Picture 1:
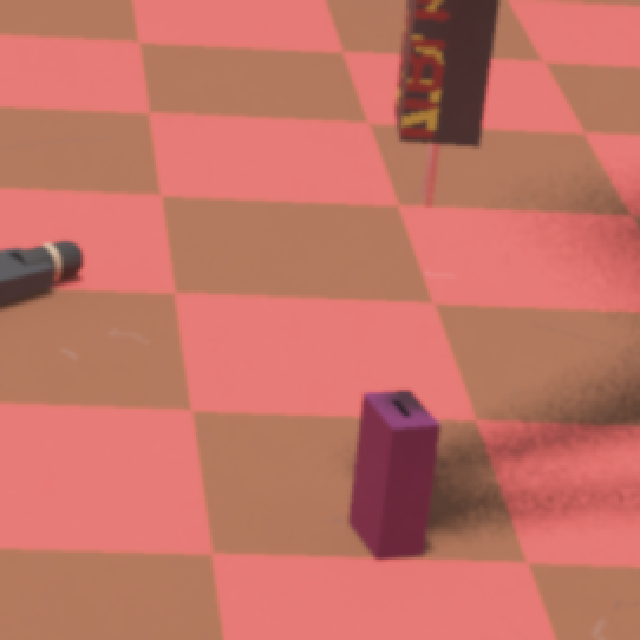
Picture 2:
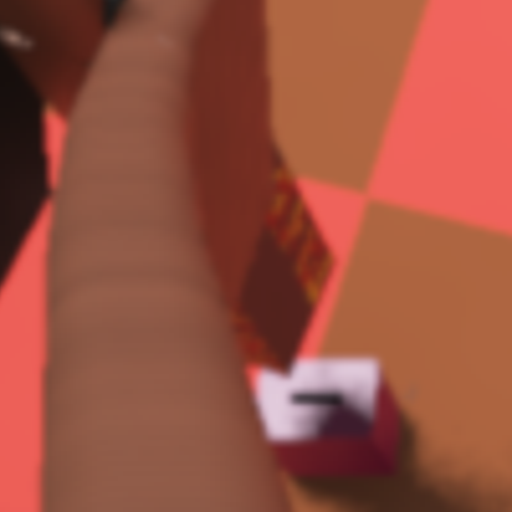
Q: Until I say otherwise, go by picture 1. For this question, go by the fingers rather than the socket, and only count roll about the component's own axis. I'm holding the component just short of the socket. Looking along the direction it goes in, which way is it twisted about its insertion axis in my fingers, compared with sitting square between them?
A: Clockwise
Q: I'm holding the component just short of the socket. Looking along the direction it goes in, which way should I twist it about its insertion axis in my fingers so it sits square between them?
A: Counterclockwise
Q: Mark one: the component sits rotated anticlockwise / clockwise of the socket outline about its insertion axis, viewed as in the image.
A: clockwise
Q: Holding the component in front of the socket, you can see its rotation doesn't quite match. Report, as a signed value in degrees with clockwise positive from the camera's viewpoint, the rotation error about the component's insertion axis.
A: +18 degrees
